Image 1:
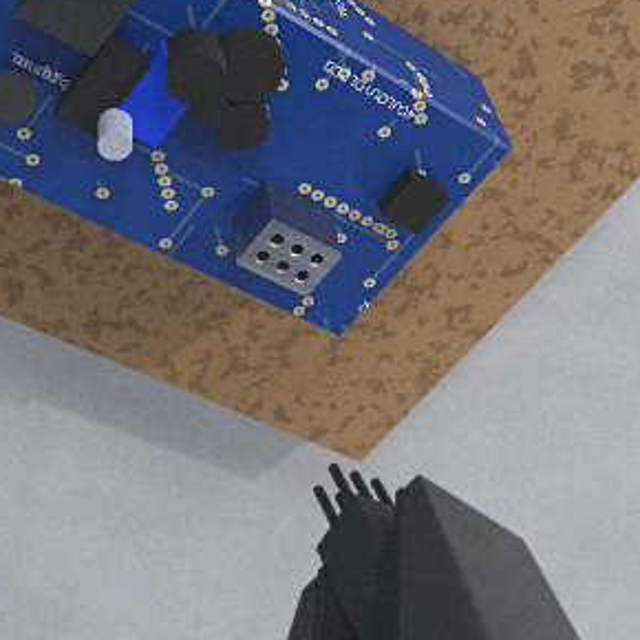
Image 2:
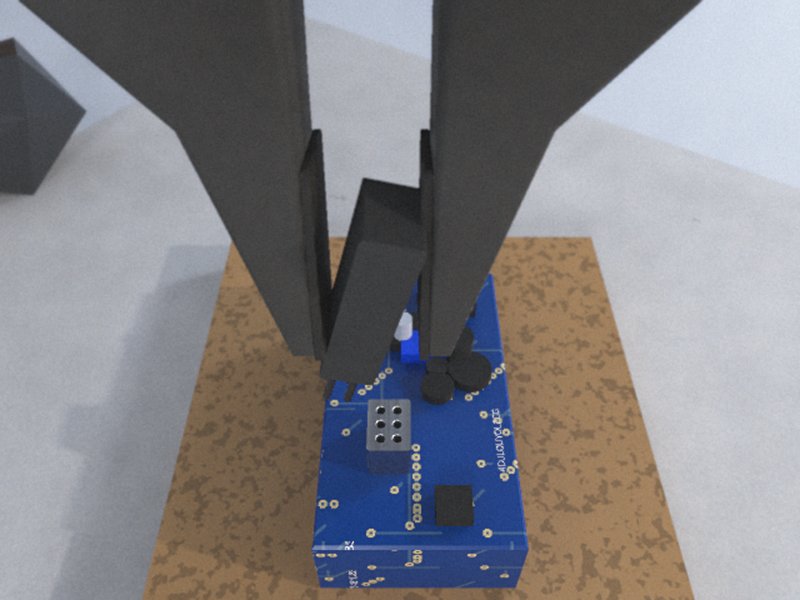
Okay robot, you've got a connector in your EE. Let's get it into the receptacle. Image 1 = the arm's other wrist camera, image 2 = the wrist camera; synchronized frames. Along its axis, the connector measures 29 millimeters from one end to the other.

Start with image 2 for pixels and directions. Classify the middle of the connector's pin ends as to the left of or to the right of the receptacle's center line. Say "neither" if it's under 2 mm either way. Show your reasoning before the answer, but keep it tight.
Tip at [338, 379], receptacle at [388, 424]
Gap along the axis ≈ 22.2 mm
Pushed straight in, it lands at [348, 469]
Its miss has a component of 43.0 px to the left
Scale that way ≈ 6.69 px/mm
Offset = 43.0 / 6.69 = 6.4 mm
Final answer: left
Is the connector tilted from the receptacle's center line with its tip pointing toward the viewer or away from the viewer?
away
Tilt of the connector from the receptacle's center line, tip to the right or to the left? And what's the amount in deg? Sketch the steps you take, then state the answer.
Tip at [338, 379]
20 mm back along its center line: [373, 275]
If it were straight, that would be at [325, 260]
The difference has a component of 47.1 px to the right
At about 10.02 px/mm, that's 47.1 / 10.02 = 4.7 mm
Its back end leans asin(4.7 / 20) = 14° that way, so its tip points to the left
Final answer: 14° left
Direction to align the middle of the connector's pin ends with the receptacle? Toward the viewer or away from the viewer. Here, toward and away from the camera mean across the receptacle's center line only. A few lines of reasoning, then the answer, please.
Image 2: tip at [338, 379], receptacle at [388, 424]
Image 1: tip at [346, 485], receptacle at [289, 258]
Let g be the gap along the axis, d the offset away from image 2's camera, and s the offset to the right in image 2
s ≈ -6.4 mm
In image 2 it looks 5.6 mm out along the axis: 0.54 g + 0.84 d + 0.05 s = 5.6
In image 1 it looks 21.5 mm out along the axis: 0.64 g - 0.48 d - 0.6 s = 21.5
Solving: g = 22.2 mm, d = -7.2 mm
Final answer: away
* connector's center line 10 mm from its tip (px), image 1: [387, 559]
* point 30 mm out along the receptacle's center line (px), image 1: [329, 487]
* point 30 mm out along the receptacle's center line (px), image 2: [386, 288]
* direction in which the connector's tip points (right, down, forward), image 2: [-0.24, 0.61, 0.76]
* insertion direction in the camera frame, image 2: [0.00, 0.68, 0.73]
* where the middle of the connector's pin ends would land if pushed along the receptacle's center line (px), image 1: [316, 323]
